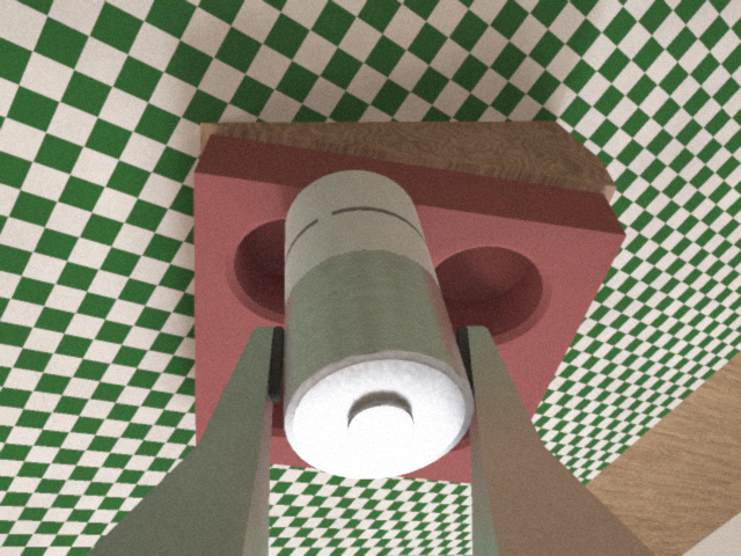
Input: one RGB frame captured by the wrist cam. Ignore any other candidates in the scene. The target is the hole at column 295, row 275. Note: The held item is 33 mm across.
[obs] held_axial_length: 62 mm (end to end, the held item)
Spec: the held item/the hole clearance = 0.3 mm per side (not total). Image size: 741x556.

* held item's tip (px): (352, 229)
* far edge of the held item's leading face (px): (345, 281)
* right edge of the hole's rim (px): (357, 281)
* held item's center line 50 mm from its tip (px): (373, 375)
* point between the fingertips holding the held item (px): (370, 329)
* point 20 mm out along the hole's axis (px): (288, 326)
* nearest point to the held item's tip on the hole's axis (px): (294, 282)
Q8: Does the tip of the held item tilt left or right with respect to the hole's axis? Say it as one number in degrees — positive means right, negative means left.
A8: -6
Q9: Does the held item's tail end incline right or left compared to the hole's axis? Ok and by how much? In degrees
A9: right, 6°
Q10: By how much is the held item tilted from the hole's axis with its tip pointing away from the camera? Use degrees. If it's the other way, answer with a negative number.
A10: 2
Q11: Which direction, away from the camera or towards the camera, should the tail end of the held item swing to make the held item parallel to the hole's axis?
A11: away
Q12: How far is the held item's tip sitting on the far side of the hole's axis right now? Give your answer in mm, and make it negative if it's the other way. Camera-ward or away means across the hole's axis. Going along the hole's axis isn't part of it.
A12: -18.7
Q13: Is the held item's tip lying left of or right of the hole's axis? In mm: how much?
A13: right, 13.3 mm
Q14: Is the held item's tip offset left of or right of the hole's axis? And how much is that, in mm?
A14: right, 13.3 mm
